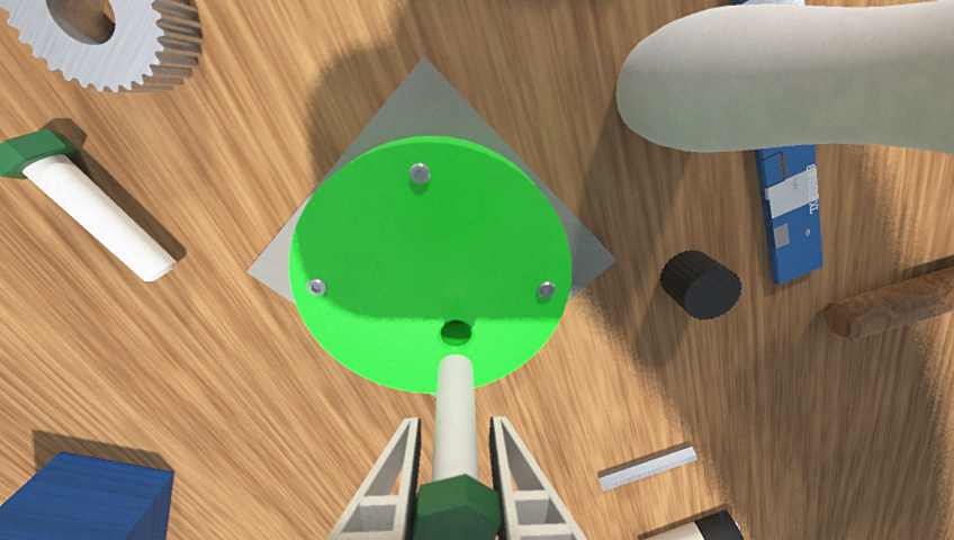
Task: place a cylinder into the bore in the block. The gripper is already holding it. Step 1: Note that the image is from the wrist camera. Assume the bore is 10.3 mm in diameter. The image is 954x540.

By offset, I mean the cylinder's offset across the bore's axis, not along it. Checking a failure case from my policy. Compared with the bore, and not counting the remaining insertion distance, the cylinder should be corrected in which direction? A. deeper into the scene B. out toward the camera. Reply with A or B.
A
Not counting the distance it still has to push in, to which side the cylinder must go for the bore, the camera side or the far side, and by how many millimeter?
To the far side, 0.8 mm.
